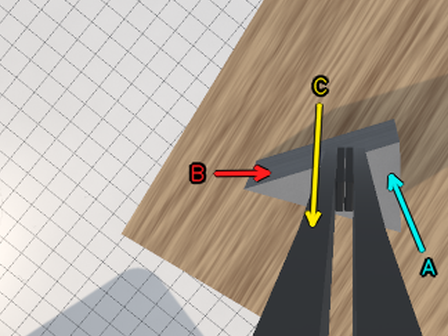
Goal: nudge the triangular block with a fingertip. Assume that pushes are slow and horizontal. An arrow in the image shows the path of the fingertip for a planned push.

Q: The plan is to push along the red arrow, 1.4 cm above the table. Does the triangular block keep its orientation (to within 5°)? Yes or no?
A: Yes
